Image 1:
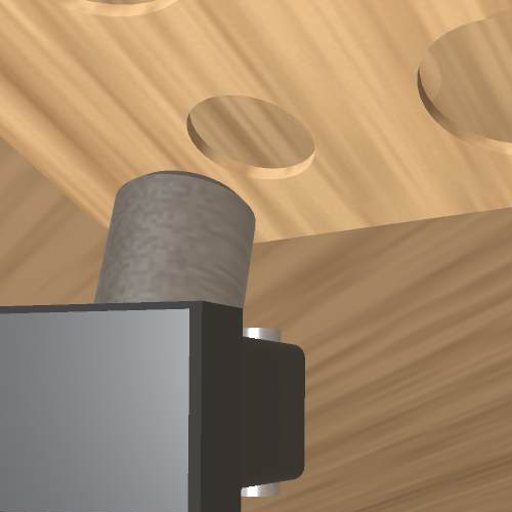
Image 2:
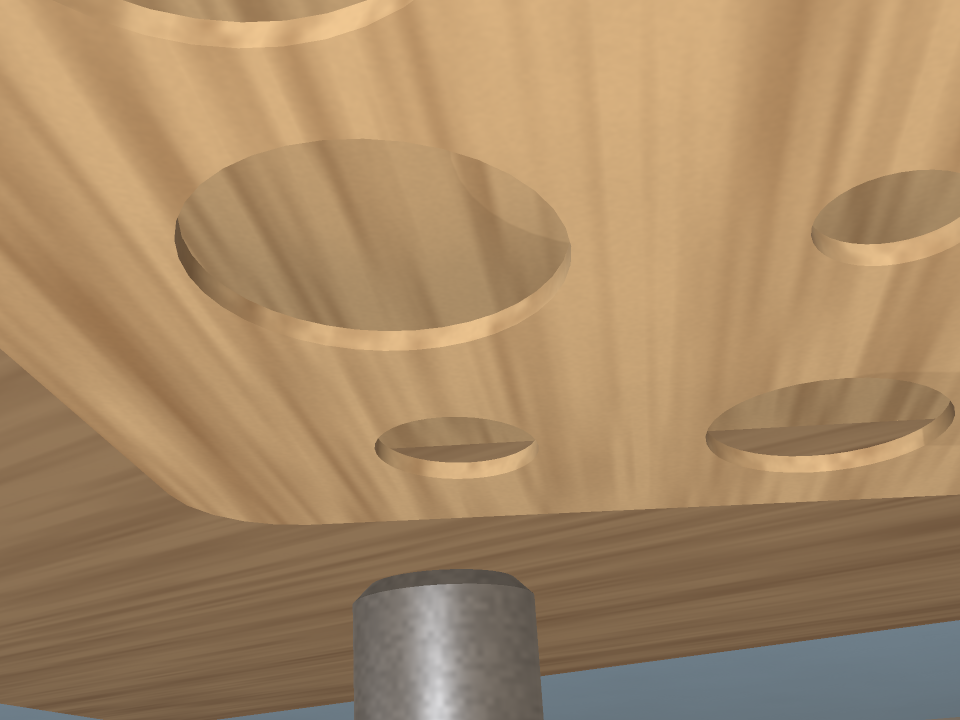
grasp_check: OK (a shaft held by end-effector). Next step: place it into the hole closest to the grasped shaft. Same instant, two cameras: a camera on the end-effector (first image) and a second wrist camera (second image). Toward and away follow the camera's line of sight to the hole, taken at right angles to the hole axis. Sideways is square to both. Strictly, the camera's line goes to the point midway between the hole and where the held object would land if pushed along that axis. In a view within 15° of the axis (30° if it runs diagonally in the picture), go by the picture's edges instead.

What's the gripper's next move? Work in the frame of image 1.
Swing the shaft's tail end 5.3° left and 2.0° towards the camera, pivoting on its tip. Move the shaft 6.8 mm right and 8.1 mm away from the camera. Then slide it straight in.

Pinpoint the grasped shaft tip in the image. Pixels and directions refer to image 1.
x=188, y=202

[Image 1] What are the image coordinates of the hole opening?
x=251, y=139

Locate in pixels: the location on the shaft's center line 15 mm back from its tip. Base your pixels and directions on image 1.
x=173, y=287

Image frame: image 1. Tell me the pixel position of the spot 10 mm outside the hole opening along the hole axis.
x=238, y=186

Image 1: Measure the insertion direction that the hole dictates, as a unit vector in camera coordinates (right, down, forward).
[0.11, -0.88, 0.47]

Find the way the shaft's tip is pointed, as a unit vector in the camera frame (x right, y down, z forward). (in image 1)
[0.04, -0.91, 0.41]

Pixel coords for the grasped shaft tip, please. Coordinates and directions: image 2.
x=443, y=584

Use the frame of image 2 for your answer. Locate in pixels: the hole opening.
x=456, y=449

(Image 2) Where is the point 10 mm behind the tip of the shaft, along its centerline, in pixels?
x=447, y=672

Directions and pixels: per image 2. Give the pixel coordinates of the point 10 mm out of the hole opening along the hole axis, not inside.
x=456, y=521

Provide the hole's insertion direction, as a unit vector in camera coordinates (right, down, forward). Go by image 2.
[0.00, -0.89, 0.45]

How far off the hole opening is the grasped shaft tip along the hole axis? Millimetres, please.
21.1 mm

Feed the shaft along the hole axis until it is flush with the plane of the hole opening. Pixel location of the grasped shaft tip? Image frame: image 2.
x=445, y=418

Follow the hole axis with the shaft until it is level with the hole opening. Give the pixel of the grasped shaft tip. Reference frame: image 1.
x=218, y=97
